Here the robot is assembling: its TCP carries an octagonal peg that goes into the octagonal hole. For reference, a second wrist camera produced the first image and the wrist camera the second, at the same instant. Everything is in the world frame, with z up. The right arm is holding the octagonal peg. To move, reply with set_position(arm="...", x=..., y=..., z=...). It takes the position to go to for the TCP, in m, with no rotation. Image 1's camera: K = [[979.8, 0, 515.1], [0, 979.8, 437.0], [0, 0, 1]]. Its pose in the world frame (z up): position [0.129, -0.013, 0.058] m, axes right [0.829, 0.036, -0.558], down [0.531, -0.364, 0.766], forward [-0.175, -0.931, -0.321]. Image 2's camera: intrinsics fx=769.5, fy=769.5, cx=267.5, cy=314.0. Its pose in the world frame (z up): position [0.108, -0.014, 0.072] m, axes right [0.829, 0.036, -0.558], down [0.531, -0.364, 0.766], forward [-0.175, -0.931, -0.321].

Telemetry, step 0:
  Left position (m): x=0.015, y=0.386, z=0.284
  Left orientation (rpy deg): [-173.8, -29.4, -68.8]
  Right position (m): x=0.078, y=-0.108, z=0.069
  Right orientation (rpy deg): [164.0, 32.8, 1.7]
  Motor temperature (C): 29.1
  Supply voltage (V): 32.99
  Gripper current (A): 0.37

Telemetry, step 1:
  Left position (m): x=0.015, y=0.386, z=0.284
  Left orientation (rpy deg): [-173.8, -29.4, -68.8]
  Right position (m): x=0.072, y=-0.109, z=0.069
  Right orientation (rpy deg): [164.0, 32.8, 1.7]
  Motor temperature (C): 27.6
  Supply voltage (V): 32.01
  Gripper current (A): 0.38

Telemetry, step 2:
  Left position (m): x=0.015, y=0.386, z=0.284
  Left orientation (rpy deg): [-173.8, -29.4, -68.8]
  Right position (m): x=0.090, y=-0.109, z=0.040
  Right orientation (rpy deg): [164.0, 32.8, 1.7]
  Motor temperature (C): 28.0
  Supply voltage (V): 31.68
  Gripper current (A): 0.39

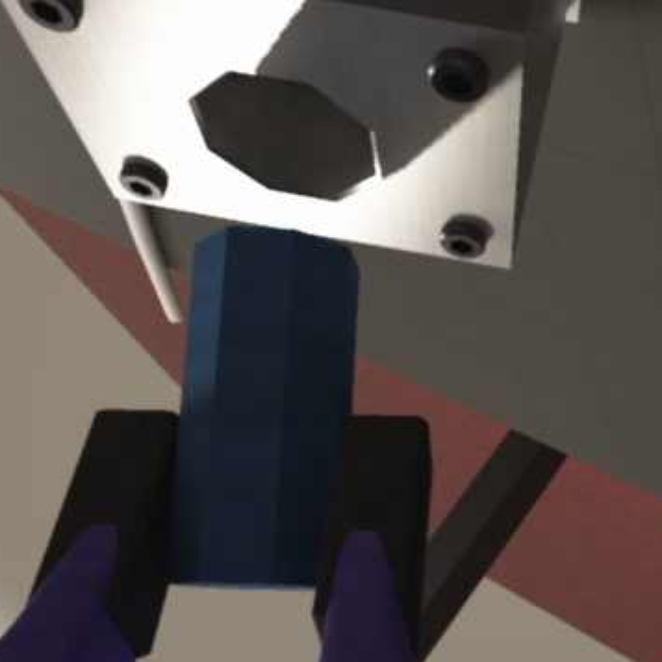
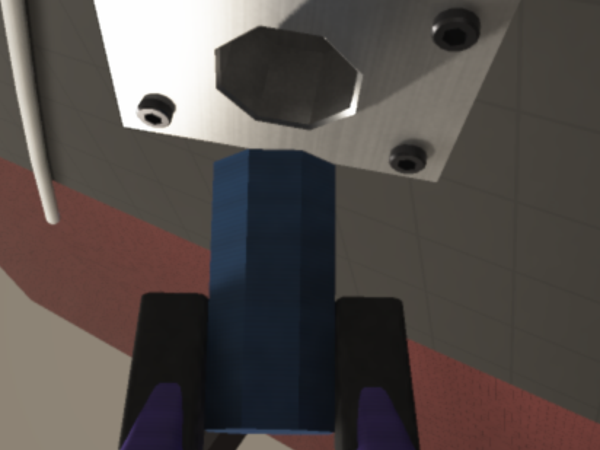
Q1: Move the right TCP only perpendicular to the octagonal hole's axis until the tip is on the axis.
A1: set_position(arm="right", x=0.090, y=-0.102, z=0.040)
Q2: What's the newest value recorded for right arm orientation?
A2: [164.0, 32.8, 1.7]
